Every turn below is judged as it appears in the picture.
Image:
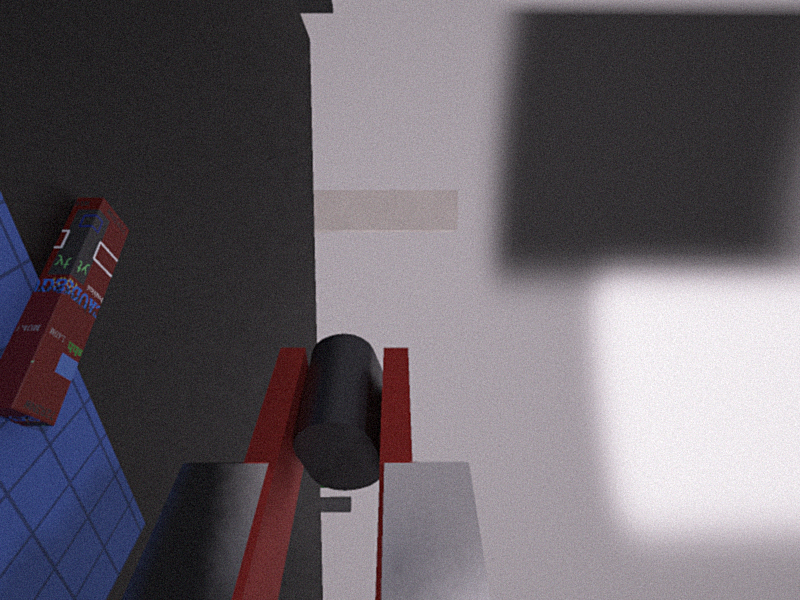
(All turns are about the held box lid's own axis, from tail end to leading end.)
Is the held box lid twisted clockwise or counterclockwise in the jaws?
Counterclockwise
